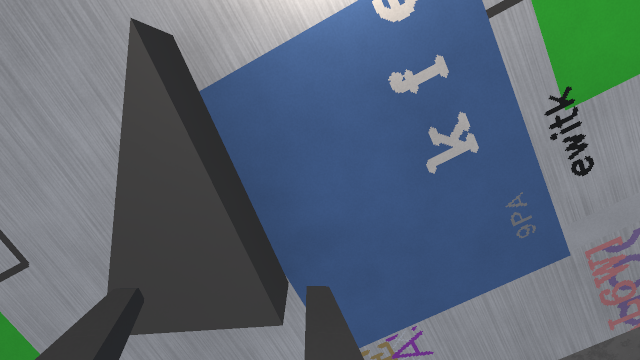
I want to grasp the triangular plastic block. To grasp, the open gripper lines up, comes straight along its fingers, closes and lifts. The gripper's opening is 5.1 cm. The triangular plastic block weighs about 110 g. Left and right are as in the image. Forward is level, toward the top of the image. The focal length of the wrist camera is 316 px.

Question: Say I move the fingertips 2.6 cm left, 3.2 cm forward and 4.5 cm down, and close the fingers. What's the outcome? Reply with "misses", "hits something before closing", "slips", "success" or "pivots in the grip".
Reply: success

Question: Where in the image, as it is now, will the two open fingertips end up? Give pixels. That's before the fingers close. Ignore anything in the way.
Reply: [123, 161] and [245, 161]

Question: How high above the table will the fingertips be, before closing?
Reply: 0.7 cm
